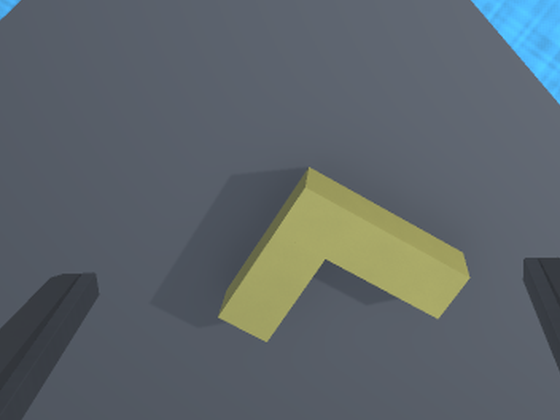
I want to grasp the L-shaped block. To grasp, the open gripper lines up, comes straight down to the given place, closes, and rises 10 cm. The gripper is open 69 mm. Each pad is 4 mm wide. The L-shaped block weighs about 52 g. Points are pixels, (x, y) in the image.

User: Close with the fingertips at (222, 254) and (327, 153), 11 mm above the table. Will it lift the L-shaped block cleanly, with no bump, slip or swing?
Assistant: No
